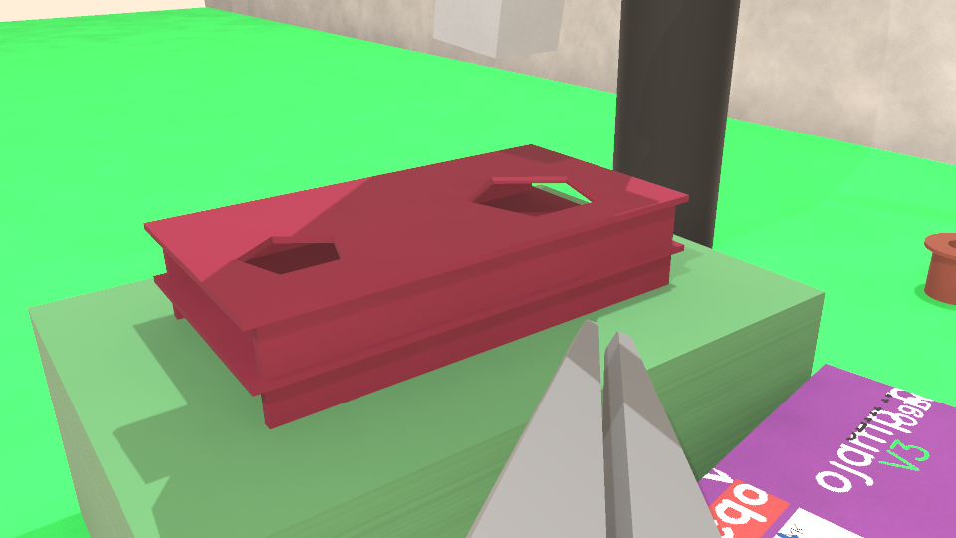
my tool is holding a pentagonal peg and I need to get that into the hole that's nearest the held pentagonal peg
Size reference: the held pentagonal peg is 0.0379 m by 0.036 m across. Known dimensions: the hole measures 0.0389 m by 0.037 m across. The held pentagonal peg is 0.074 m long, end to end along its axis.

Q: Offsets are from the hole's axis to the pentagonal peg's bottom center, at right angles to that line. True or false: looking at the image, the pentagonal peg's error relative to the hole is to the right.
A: False
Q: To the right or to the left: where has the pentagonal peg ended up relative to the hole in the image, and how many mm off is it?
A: To the left, 12 mm
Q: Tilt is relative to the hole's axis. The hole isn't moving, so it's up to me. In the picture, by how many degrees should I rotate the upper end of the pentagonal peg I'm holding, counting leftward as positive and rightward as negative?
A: 6.5°
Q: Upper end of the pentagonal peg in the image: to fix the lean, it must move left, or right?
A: left
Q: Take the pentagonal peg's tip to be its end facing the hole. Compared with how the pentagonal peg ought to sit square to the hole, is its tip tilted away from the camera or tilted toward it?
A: Away from the camera
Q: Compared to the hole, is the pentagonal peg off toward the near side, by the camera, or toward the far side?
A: Toward the far side, 16 mm.
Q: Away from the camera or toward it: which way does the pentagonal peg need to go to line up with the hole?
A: toward
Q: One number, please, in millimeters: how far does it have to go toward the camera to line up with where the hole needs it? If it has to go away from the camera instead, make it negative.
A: +16 mm
